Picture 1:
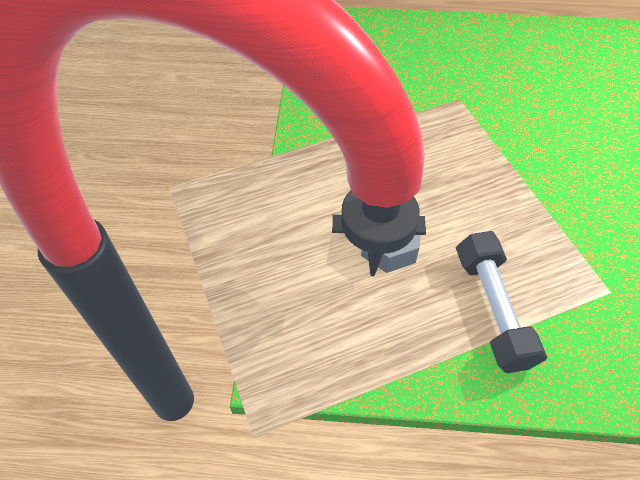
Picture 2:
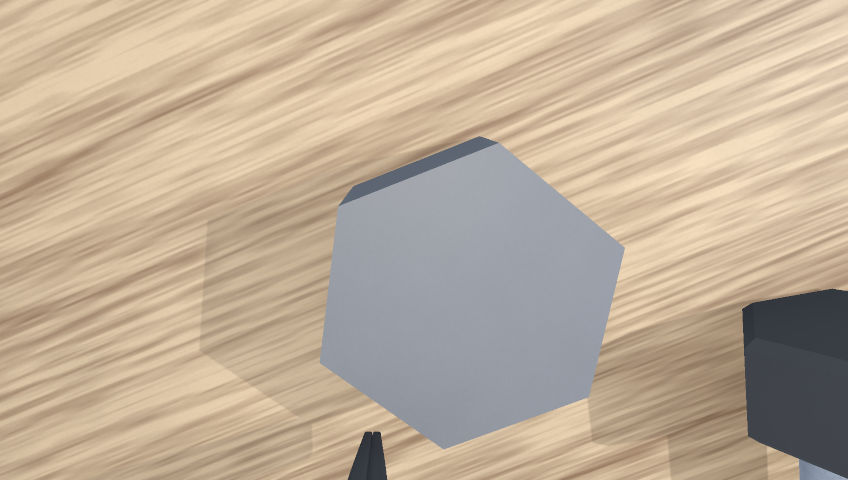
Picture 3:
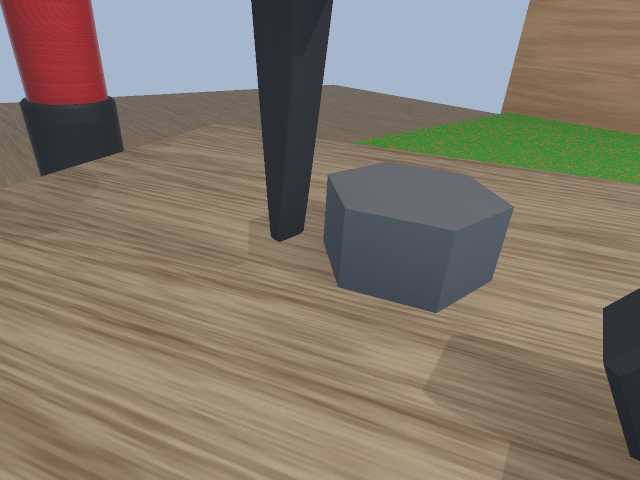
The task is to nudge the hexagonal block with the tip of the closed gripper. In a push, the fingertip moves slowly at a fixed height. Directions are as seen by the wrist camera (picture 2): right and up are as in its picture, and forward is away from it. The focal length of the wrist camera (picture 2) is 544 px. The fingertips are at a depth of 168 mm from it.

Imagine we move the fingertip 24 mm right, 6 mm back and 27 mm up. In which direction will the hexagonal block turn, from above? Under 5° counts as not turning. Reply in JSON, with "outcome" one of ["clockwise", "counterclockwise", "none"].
{"outcome": "counterclockwise"}

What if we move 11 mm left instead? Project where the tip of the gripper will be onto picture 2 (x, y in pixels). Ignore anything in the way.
(337, 450)

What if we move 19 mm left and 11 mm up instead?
(312, 415)

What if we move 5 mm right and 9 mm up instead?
(389, 421)
